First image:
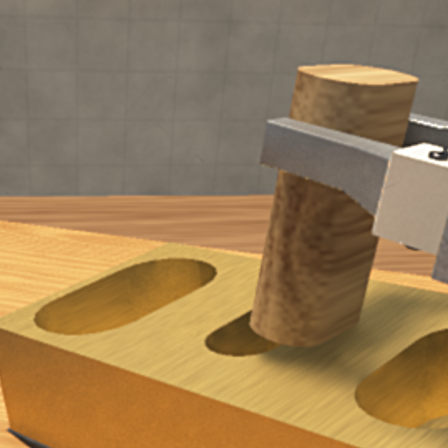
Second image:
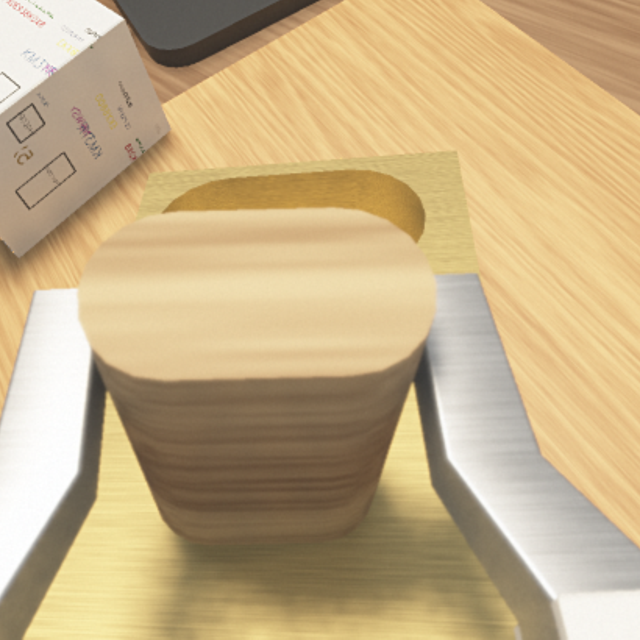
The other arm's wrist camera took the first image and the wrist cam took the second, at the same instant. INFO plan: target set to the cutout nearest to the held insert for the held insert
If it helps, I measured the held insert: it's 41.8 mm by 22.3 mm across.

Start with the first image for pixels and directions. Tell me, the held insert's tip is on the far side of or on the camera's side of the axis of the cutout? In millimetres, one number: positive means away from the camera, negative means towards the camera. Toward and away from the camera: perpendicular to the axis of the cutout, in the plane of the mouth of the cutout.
-8
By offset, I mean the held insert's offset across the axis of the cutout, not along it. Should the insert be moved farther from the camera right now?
Yes
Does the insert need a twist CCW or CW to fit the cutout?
It needs a 5.1° twist CW.
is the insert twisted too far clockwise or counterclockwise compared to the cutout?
counterclockwise
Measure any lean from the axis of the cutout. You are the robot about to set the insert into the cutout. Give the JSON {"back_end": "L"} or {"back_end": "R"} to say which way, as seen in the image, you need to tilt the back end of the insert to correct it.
{"back_end": "L"}
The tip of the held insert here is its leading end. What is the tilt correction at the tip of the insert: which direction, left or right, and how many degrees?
Right, 14.4°
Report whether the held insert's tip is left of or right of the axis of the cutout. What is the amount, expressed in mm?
Right, 12 mm
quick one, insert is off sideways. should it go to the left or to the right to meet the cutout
to the left
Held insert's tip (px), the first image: [305, 320]
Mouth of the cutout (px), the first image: [264, 326]
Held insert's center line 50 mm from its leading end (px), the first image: [342, 152]
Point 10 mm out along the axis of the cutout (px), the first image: [262, 296]
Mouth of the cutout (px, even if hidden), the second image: [266, 424]
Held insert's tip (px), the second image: [263, 479]
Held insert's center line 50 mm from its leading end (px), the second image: [258, 364]
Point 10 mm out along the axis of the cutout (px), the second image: [258, 396]
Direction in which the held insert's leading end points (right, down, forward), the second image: [0.03, 0.63, 0.77]
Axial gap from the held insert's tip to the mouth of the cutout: 5 mm
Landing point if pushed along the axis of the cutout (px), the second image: [267, 491]
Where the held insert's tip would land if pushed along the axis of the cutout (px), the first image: [306, 334]
